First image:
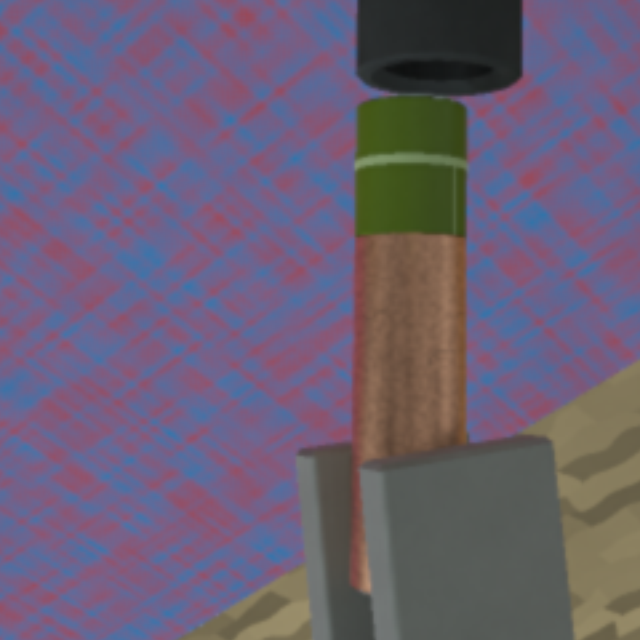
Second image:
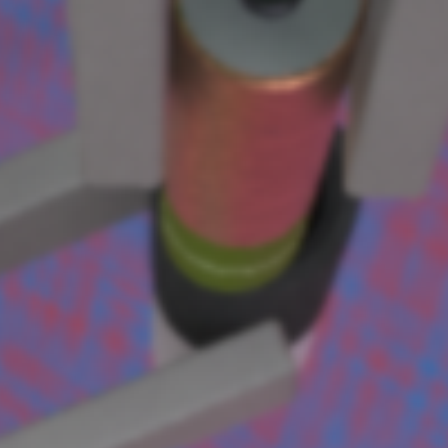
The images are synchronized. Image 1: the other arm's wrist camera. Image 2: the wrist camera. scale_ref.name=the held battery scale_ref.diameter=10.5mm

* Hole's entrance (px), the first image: x=438, y=78
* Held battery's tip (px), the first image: x=411, y=105
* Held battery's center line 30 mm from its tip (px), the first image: x=409, y=428
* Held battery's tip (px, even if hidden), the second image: x=231, y=222
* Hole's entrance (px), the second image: x=256, y=187
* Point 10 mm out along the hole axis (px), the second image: x=263, y=147
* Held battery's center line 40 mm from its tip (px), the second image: x=265, y=16
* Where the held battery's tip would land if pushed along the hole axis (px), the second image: x=229, y=234
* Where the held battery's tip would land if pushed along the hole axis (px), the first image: x=412, y=69
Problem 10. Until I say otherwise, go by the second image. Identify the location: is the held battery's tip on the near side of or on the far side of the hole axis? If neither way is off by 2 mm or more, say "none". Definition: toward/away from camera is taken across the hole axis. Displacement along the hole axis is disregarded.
Near side
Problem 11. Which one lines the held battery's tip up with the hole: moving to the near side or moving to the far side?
Far side
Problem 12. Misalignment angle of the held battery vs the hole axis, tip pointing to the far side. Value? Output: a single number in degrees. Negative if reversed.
-1
